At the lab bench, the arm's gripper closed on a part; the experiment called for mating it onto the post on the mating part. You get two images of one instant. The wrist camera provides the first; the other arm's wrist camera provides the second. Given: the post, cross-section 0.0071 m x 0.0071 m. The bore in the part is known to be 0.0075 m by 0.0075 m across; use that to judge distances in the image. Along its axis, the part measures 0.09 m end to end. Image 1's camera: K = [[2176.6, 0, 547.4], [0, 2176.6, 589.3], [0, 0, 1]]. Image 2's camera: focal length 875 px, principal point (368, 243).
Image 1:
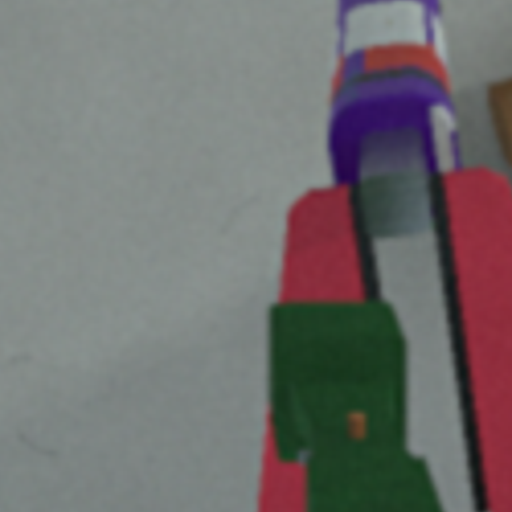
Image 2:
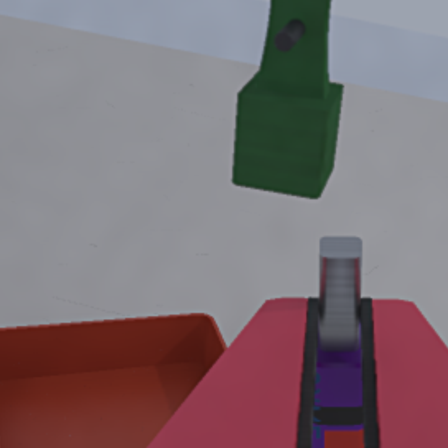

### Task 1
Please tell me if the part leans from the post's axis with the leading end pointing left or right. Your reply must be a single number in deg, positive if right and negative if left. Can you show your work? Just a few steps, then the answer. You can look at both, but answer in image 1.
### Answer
Leading end at (331, 361)
30 mm back along its center line: (357, 457)
If it were straight, that would be at (325, 473)
The difference has a component of 32.0 px right
At about 11.15 px/mm, that's 32.0 / 11.15 = 2.9 mm
Its rear end leans asin(2.9 / 30) = 6° that way, so its leading end points left
=> -6
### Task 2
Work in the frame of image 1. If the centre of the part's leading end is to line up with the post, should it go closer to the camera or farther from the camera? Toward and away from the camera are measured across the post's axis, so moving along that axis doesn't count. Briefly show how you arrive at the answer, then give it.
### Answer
Image 1: leading end at (331, 361), post at (395, 204)
Image 2: leading end at (284, 176), post at (340, 246)
Let g be the gap along the axis, d the offset away from image 1's camera, and s the offset to the right in image 1
s ≈ -6.5 mm
In image 1 it looks 15.7 mm out along the axis: 0.27 g + 0.96 d + 0.05 s = 15.7
In image 2 it looks 10.1 mm out along the axis: 0.87 g - 0.49 d - 0.08 s = 10.1
Solving: g = 17.6 mm, d = 11.7 mm
=> closer
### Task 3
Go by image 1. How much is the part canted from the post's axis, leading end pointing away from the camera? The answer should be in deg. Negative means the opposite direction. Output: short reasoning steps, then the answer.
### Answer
If it were straight, the part would be seen about 20° from end-on
It's seen about 17° from end-on
Its rear end leans 20 - 17 = 3° closer to the camera, so its leading end points farther from the camera
=> 3
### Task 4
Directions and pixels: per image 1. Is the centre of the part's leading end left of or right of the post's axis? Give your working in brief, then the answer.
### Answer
Leading end at (331, 361), post at (395, 204)
Gap along the axis ≈ 17.7 mm
Pushed straight on, it lands at (334, 307)
Its miss has a component of 60.2 px left
Scale that way ≈ 9.22 px/mm
Offset = 60.2 / 9.22 = 6.5 mm
=> left
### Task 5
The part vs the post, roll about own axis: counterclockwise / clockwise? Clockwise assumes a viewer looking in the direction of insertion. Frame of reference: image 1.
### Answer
clockwise
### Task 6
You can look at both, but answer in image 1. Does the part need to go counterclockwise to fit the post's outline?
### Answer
Yes
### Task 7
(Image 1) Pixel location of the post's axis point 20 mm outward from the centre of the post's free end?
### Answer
(397, 259)
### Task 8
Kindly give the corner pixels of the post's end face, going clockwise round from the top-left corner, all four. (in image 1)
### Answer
(358, 177), (424, 168), (433, 232), (368, 240)
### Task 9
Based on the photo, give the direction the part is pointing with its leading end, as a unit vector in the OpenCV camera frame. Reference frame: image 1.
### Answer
[-0.17, -0.38, 0.91]
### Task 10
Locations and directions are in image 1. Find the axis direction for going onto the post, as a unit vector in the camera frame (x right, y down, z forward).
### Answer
[-0.07, -0.43, 0.90]
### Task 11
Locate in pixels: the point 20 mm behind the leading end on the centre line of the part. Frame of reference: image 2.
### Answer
(297, 41)
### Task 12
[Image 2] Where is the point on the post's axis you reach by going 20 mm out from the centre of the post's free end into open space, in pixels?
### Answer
(342, 134)
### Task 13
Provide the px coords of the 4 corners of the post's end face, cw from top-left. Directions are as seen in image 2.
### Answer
(320, 236), (361, 236), (362, 257), (318, 257)
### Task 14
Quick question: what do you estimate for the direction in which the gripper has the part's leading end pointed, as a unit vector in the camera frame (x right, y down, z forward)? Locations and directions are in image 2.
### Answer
[-0.13, 0.88, 0.46]
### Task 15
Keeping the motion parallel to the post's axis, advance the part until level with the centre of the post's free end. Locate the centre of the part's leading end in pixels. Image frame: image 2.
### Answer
(286, 279)
